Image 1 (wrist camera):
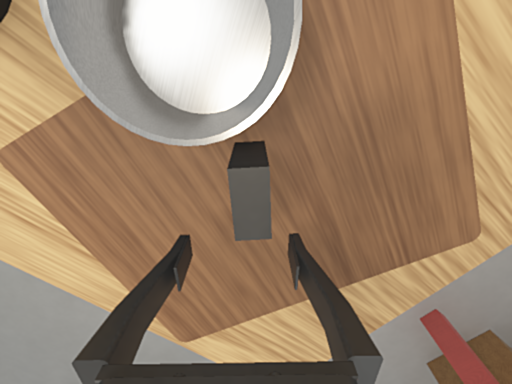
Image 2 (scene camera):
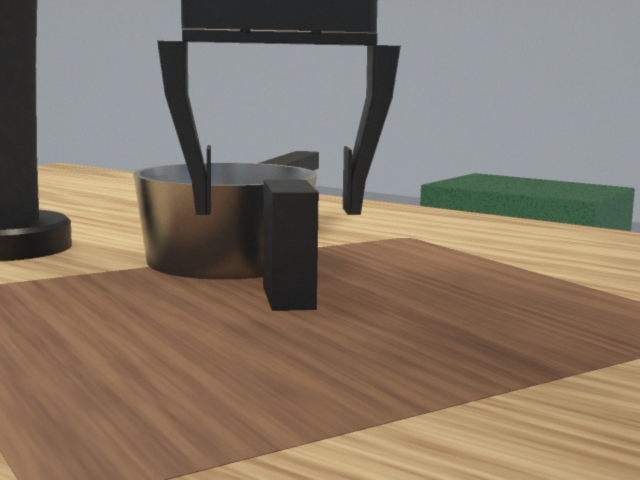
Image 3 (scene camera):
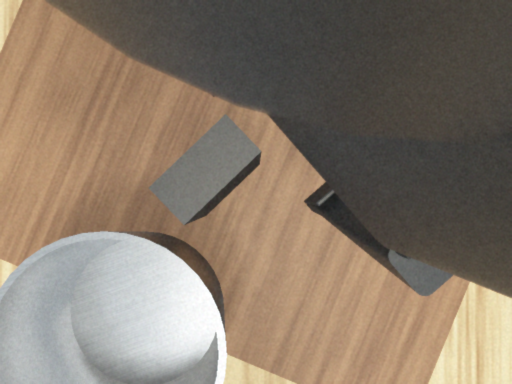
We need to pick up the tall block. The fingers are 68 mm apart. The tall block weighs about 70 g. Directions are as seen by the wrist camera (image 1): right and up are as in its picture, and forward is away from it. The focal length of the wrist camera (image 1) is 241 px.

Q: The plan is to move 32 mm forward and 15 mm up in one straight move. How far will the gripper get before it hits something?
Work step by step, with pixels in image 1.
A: Path of the gripper's tip: (239, 244) to (241, 218)
Height above the table: 55 mm to 20 mm
Nothing is in the way.
Answer: All the way

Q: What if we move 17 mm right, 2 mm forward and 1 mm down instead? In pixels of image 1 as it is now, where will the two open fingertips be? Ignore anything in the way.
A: (215, 245) and (310, 244)

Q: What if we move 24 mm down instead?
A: (192, 279) and (288, 278)

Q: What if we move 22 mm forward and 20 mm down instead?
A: (199, 263) and (284, 262)

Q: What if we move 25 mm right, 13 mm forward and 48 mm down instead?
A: (229, 303) and (318, 302)
